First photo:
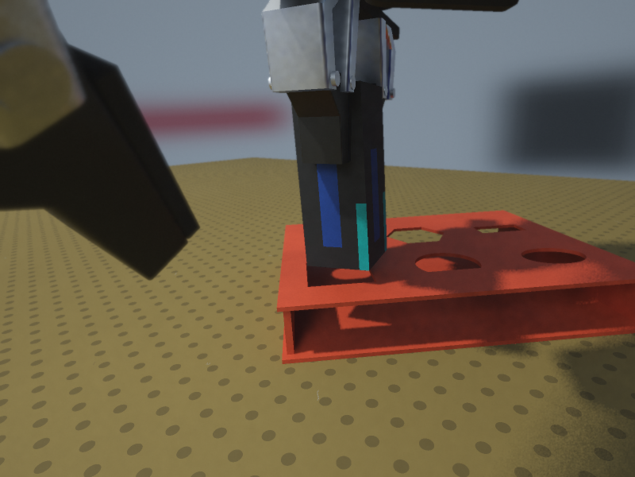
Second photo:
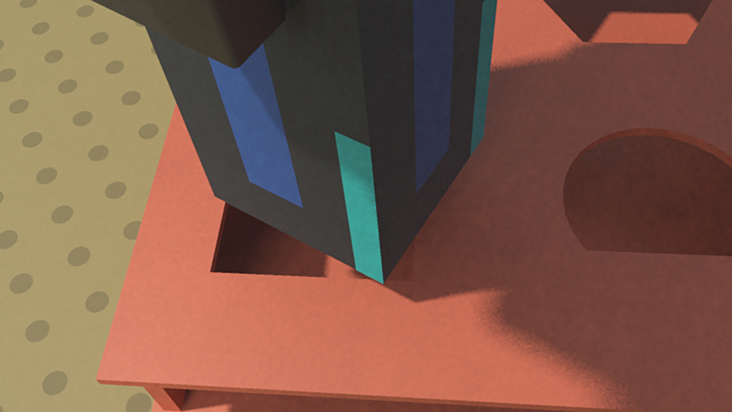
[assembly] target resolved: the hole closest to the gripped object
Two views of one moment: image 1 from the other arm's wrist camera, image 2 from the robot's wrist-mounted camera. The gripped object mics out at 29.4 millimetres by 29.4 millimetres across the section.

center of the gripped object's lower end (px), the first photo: (348, 257)
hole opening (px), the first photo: (338, 271)
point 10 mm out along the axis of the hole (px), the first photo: (337, 251)
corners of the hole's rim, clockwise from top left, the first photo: (306, 262), (364, 258), (376, 281), (307, 287)
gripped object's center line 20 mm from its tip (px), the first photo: (346, 216)
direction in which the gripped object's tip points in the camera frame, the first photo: [0.08, 0.96, 0.28]
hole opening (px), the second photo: (321, 192)
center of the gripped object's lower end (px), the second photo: (350, 166)
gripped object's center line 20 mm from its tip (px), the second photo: (337, 70)
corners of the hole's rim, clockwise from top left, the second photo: (243, 117), (419, 122), (413, 281), (209, 272)
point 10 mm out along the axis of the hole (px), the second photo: (314, 153)
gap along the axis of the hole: 6.6 mm
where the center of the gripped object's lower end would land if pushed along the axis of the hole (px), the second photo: (353, 191)
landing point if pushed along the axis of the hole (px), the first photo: (349, 270)

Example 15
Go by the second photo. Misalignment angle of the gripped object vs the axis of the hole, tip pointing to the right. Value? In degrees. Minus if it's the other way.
1

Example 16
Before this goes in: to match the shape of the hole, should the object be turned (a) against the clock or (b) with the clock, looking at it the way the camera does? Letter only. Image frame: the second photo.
a

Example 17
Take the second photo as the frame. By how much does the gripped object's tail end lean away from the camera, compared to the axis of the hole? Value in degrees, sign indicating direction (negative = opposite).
1

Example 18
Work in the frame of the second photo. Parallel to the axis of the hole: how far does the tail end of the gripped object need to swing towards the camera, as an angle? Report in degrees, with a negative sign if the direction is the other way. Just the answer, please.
1

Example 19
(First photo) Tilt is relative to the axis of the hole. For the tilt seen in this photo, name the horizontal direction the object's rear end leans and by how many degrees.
Left, 2°

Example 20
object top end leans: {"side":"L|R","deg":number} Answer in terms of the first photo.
{"side":"L","deg":2}
